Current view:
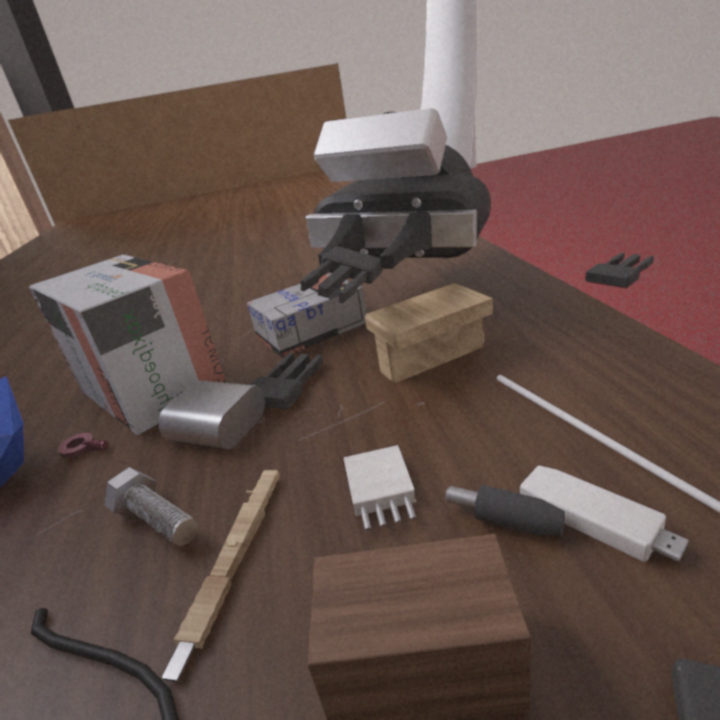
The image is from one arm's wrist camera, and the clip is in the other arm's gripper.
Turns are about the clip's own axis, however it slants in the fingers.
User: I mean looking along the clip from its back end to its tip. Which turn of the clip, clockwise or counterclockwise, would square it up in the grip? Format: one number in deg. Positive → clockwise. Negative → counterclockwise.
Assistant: 15
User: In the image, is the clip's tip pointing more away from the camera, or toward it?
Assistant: toward
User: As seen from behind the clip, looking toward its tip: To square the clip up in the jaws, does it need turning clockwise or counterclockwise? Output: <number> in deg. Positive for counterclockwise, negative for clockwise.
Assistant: -15
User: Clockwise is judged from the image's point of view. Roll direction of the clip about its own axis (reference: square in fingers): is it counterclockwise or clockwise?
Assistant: clockwise
